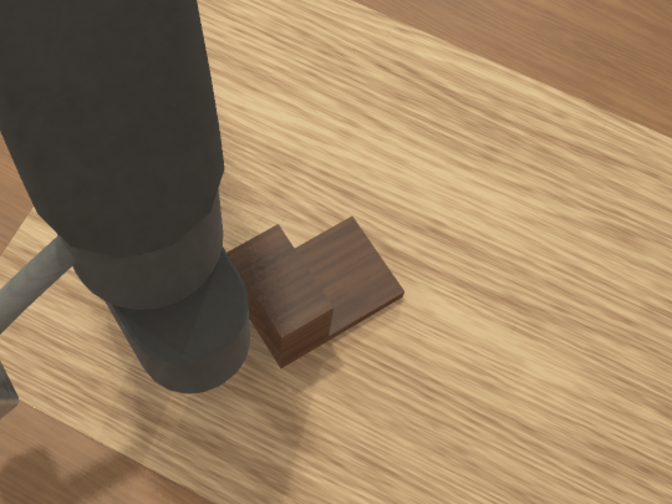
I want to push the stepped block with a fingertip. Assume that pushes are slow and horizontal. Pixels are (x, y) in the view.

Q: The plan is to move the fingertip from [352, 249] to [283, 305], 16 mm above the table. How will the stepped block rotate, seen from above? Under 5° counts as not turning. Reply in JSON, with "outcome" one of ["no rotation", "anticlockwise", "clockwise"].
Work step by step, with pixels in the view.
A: In the view, it goes mostly left.
The center of mass is at [292, 293]. Projected to the push's height, it's at [292, 299].
The push's line passes through the center of mass.
Pushing left, through the center of mass, slides it with almost no turn.
Answer: {"outcome": "no rotation"}
